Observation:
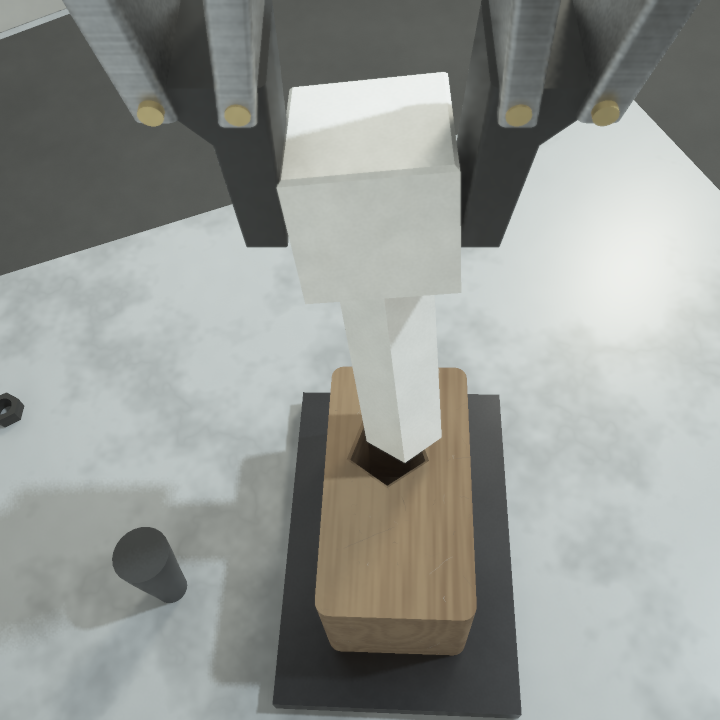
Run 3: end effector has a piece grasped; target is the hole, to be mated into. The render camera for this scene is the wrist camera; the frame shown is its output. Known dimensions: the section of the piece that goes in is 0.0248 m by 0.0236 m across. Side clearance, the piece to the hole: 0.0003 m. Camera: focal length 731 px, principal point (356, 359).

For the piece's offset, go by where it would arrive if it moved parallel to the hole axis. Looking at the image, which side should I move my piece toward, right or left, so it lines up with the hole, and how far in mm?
Left, 5.5 mm

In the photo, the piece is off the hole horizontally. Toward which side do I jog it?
The left side

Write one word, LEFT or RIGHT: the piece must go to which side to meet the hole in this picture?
LEFT

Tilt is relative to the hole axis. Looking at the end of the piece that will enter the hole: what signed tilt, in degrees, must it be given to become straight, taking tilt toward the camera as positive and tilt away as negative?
-6°

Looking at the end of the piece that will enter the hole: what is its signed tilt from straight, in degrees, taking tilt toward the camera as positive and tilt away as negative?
6°

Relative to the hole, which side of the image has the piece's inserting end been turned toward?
Right

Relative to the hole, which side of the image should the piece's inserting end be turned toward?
Left

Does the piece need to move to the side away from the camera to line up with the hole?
No

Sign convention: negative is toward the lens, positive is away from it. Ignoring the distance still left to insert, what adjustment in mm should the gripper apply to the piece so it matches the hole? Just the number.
-3.6

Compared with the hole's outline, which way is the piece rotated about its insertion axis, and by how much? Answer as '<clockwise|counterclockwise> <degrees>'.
counterclockwise 2

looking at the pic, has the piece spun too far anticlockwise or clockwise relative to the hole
anticlockwise
